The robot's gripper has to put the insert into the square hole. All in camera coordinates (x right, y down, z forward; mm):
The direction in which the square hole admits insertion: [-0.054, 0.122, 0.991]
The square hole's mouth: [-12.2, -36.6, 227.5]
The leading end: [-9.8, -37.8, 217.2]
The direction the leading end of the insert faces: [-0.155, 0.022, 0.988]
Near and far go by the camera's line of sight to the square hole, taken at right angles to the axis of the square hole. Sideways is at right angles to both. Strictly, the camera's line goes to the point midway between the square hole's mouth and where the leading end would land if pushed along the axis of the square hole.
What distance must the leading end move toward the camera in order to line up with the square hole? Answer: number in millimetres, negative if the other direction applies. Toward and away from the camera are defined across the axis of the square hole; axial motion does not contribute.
0.0
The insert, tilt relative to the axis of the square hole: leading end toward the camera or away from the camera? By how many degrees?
5.6 degrees away
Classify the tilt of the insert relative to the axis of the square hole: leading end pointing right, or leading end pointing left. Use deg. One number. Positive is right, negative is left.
-5.9
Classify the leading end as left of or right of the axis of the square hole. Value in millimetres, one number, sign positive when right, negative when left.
1.9
